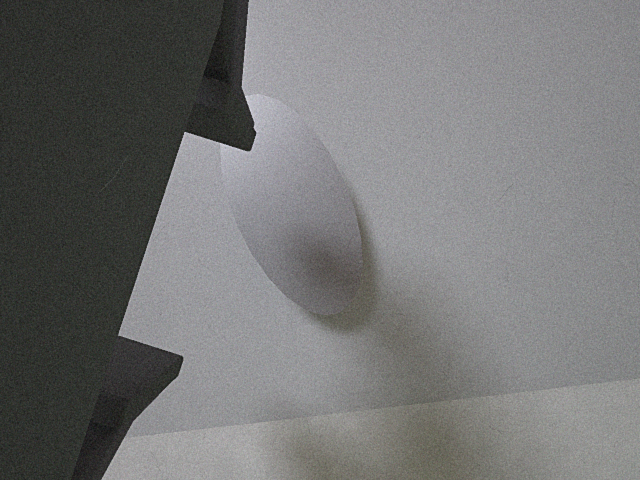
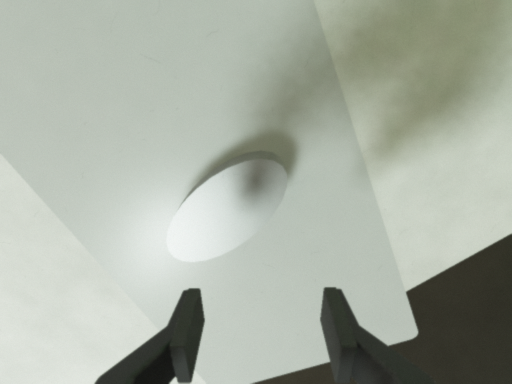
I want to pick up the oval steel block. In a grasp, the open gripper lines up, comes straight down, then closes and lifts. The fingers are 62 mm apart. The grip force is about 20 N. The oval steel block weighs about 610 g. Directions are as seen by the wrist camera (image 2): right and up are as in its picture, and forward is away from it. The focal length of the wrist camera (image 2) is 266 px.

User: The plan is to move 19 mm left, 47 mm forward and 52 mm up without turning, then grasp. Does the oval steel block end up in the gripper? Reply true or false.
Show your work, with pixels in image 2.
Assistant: Open fingertips: (189, 202) and (278, 201)
Their height above the table: 11 mm
Way in: a finger hits the oval steel block at (181, 221).
Answer: false
